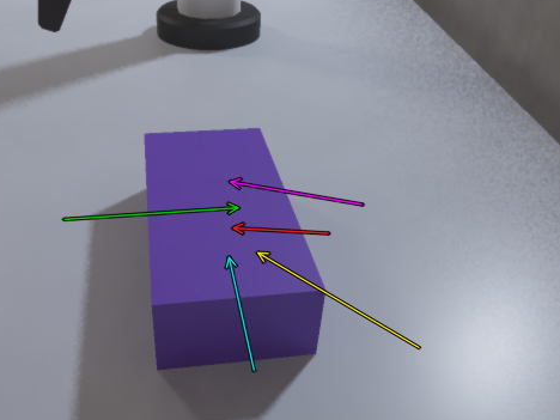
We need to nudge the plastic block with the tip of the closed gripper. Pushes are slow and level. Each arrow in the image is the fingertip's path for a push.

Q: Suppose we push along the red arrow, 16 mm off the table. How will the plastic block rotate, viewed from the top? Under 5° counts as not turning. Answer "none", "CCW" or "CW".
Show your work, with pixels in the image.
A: The push goes from [328, 233] to [233, 228].
In the image, it goes mostly left.
The center of mass is at [217, 227].
The push's line passes through the center of mass.
Pushing left, through the center of mass, slides it with almost no turn.
Answer: none
